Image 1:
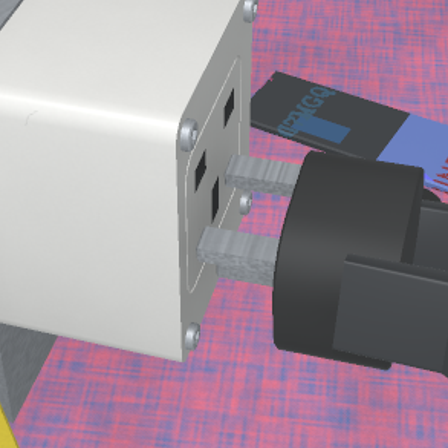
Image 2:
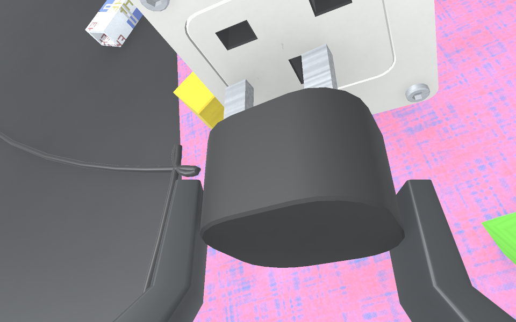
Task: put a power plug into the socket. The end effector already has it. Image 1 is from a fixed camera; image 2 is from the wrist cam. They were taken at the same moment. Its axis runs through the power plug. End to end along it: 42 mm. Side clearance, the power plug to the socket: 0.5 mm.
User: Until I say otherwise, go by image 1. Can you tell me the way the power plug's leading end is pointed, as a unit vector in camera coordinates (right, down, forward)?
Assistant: [-0.96, -0.17, 0.23]
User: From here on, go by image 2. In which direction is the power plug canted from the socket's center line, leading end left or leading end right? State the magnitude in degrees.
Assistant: 0 degrees
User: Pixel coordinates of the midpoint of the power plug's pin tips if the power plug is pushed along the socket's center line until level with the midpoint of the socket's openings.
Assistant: [292, 87]
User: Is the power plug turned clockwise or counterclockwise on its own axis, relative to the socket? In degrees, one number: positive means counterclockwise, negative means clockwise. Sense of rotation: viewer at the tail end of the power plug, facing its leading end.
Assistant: +6
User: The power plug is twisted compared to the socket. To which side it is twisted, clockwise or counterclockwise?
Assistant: Counterclockwise
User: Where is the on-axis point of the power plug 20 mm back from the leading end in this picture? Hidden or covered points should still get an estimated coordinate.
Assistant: [296, 154]
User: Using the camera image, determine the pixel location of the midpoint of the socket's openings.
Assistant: [295, 48]
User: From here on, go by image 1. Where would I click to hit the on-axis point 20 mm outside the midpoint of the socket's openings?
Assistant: [306, 190]
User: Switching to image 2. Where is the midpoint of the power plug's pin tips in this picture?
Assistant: [292, 92]
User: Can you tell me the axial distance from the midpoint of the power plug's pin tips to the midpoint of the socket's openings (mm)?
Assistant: 2 mm
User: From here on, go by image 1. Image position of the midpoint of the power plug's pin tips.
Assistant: [216, 235]
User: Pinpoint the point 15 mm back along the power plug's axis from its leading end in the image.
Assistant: [283, 247]
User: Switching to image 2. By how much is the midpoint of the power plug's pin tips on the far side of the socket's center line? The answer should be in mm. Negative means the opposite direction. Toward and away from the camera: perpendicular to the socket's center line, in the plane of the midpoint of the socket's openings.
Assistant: +14
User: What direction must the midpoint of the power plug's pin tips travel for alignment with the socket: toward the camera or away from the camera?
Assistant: toward
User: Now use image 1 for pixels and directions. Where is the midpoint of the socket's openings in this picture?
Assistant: [215, 173]
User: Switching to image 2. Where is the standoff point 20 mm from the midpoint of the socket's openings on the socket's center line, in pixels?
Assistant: [301, 114]
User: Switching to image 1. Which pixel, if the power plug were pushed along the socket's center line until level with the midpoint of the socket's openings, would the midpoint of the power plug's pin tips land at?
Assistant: [208, 234]
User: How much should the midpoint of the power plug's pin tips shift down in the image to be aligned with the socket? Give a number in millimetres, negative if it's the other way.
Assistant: -13
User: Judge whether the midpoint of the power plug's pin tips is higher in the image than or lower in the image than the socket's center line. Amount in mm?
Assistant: lower, 13 mm
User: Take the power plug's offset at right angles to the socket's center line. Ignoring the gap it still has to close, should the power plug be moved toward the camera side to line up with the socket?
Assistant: Yes
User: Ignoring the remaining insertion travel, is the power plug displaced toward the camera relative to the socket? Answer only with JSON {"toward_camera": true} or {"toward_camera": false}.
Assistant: {"toward_camera": false}
